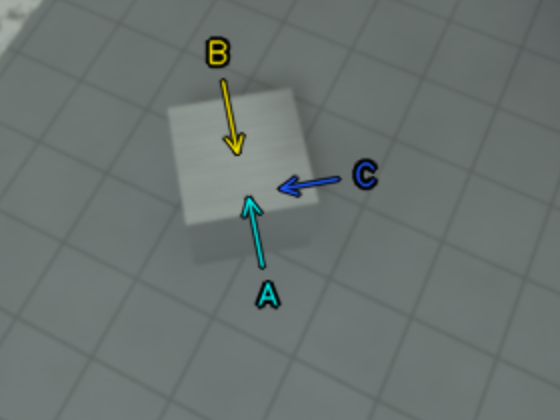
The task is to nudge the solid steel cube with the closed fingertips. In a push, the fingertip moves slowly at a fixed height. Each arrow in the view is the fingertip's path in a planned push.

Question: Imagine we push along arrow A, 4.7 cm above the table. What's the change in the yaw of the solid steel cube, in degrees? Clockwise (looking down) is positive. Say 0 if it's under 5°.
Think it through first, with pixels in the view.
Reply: The push goes from (262, 266) to (248, 198).
In the view, it goes mostly up.
The center of mass is at (241, 179). Projected to the push's height, it's at (240, 160).
The push's line passes through the center of mass.
Pushing up, through the center of mass, slides it with almost no turn.
Answer: 0
